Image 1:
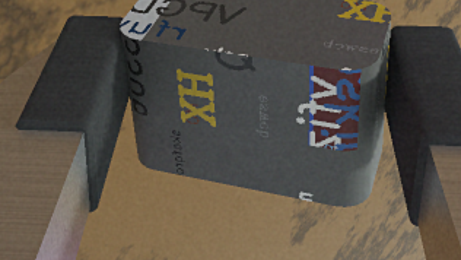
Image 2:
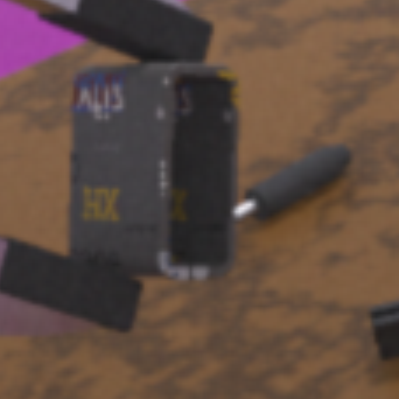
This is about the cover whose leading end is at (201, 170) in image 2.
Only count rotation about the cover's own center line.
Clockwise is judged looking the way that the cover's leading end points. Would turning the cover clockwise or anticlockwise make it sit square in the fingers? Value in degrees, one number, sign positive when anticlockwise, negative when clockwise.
16
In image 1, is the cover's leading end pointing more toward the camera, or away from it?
away
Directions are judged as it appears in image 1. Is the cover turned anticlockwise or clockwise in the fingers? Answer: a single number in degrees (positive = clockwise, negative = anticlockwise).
16
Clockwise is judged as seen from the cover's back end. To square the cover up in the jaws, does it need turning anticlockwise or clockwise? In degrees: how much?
anticlockwise, 16°
